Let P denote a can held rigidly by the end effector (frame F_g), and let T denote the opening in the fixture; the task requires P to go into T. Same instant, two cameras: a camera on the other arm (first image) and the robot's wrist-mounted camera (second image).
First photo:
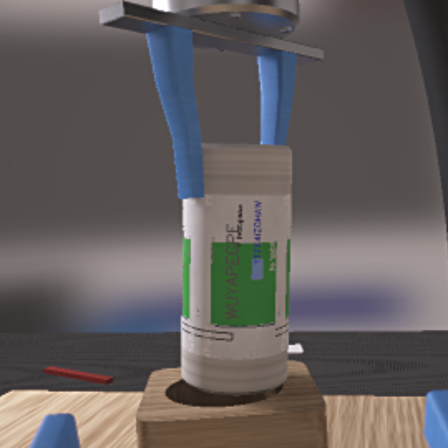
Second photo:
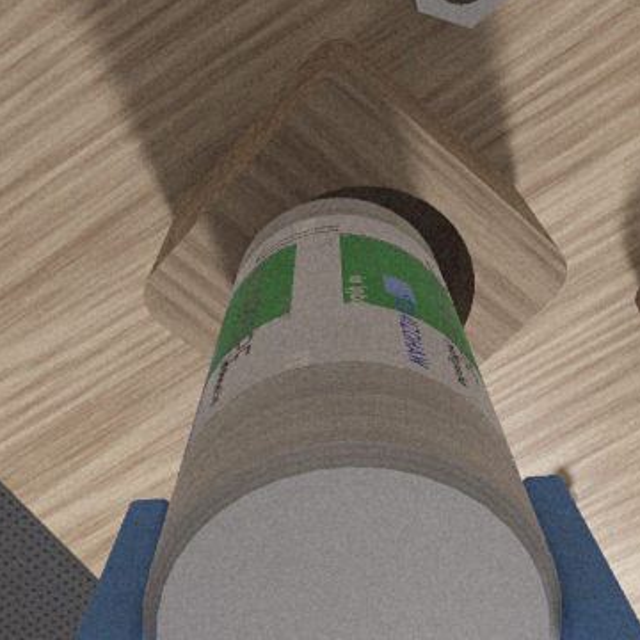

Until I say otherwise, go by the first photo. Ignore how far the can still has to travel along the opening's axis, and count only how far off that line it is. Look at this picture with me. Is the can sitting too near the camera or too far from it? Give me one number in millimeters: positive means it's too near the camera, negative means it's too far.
-3.8 mm
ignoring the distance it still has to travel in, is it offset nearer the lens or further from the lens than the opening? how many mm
further from the lens, 3.8 mm
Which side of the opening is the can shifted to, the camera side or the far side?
The far side, 3.8 mm.
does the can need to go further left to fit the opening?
yes
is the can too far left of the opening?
no
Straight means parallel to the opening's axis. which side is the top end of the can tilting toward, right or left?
right
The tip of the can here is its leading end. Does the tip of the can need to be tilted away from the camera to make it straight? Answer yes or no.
no
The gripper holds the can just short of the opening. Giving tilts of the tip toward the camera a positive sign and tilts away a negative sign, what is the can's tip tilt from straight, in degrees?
-3°
